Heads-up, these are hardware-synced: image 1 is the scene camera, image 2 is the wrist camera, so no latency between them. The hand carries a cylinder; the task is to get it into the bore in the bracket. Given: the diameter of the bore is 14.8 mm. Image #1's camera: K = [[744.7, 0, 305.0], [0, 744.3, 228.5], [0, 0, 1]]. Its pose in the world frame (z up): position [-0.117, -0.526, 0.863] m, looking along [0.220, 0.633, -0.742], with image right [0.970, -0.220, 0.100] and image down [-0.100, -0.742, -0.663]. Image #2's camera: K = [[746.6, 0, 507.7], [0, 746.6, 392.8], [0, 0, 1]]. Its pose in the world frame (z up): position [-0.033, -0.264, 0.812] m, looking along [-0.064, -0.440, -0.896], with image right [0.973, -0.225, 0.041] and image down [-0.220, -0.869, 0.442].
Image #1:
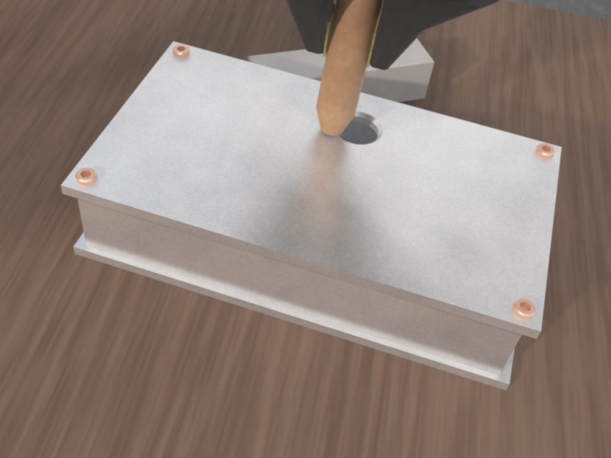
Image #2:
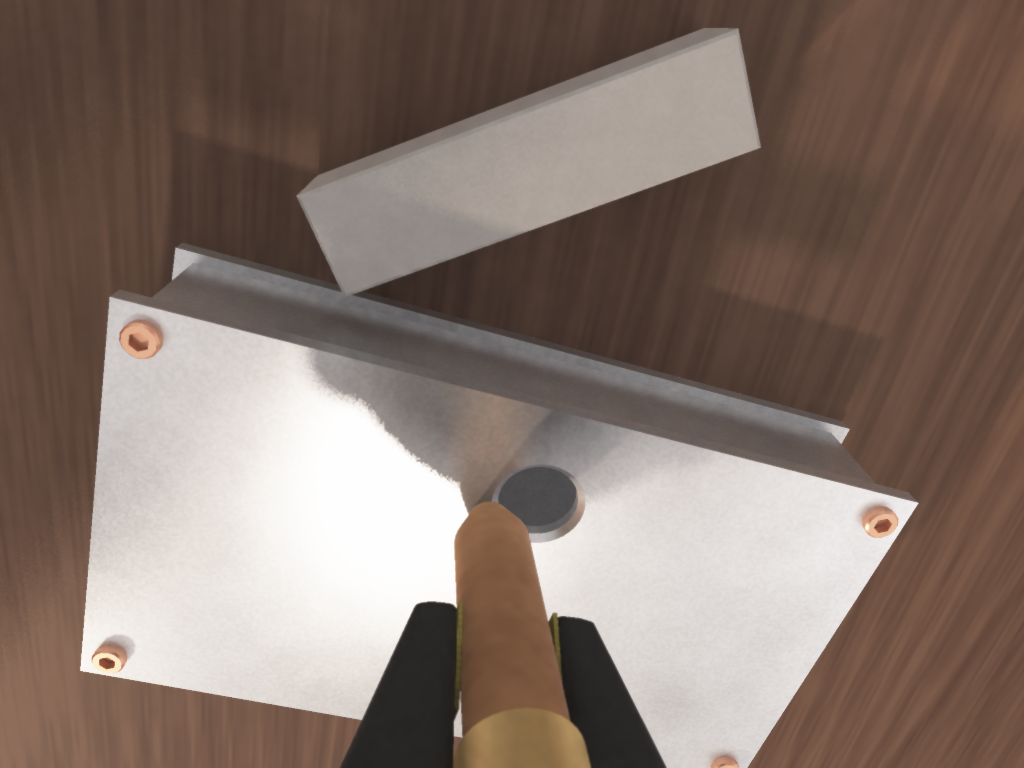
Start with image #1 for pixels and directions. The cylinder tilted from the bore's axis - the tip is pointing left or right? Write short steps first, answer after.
Tip at (331, 129)
30 mm back along its center line: (348, 51)
If it were straight, that would be at (343, 54)
The difference has a component of 3.9 px right
At about 3.24 px/mm, that's 3.9 / 3.24 = 1.2 mm
Its tail end leans asin(1.2 / 30) = 2° that way, so its tip points left
Final answer: left
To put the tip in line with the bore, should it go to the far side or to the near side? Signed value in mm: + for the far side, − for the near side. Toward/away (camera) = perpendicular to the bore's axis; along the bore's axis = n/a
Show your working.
Image #1: tip at (331, 129), bore at (357, 127)
Image #2: tip at (488, 519), bore at (538, 504)
Let g be the gap along the axis, d the offset away from image #1's camera, and s the offset to the right in image #1
s ≈ -8.7 mm
In image #1 it looks -2.2 mm out along the axis: 0.77 g + 0.64 d + 0.01 s = -2.2
In image #2 it looks 1.4 mm out along the axis: 0.57 g - 0.79 d + 0.22 s = 1.4
Solving: g = 0.5 mm, d = -3.9 mm
Final answer: 3.9
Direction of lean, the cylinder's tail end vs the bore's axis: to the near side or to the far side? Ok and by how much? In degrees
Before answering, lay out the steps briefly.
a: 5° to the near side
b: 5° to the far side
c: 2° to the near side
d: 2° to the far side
If it were straight, the cylinder would be seen about 50° from end-on
It's seen about 55° from end-on
Its tail end leans 55 - 50 = 5° to the far side, so its tip points to the near side
Final answer: b
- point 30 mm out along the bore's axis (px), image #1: (372, 53)
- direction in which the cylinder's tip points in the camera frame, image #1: [-0.15, 0.72, 0.68]
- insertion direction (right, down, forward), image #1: [-0.10, 0.66, 0.74]
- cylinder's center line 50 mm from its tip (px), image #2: (517, 735)
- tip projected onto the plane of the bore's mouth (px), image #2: (488, 517)
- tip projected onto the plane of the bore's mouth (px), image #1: (331, 130)
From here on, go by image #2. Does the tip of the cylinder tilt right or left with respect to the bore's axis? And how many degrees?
left, 3°
